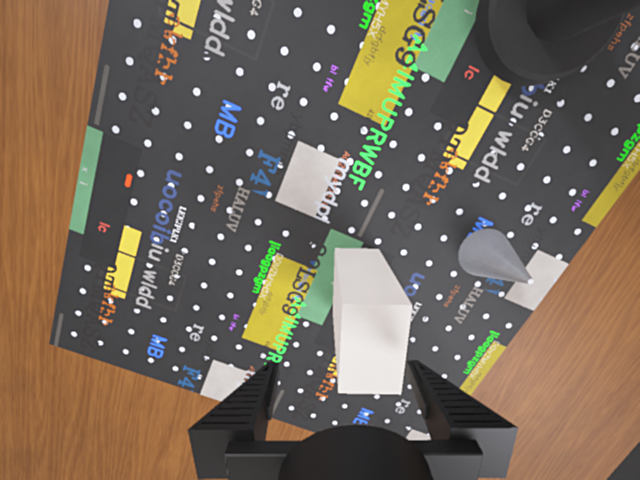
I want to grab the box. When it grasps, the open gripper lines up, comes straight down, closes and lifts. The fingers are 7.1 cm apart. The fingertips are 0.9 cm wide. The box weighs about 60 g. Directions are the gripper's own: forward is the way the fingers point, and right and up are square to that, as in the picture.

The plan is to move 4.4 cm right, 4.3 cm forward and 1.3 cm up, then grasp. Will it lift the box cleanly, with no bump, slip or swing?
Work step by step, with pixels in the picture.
Open fingertips: [350, 306] and [453, 305]
Their height above the table: 6.5 cm
Way in: a finger hits the box at [352, 340].
Answer: No.

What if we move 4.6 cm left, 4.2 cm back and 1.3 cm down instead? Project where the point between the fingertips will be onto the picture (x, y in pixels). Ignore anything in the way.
[244, 462]

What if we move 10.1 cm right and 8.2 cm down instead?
[498, 470]

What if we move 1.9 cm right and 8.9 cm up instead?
[385, 210]

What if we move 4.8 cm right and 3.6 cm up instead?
[434, 309]

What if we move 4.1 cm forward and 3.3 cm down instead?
[338, 363]

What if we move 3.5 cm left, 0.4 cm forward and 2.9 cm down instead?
[284, 402]

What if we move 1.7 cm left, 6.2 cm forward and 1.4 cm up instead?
[315, 293]
